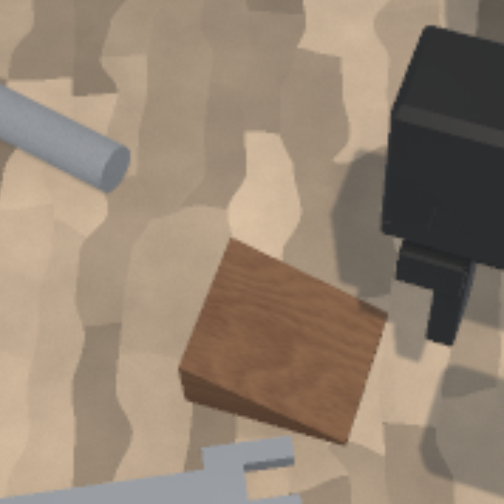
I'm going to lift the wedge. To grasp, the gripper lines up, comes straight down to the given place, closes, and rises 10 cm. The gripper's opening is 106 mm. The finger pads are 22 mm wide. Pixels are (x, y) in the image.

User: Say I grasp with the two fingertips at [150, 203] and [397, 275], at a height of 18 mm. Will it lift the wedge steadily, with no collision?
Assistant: No
